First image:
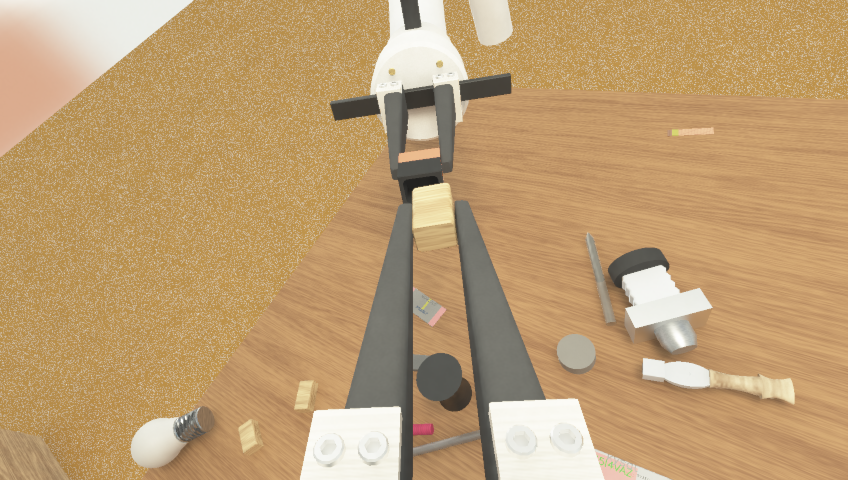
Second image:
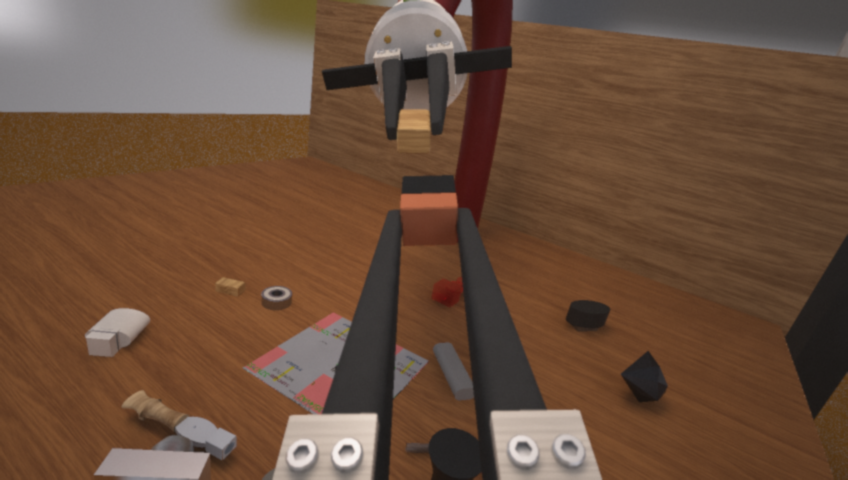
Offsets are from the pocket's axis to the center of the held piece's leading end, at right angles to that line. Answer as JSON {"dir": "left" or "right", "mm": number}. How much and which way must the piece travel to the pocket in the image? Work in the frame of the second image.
{"dir": "right", "mm": 6.7}

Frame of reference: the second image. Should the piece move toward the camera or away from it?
away
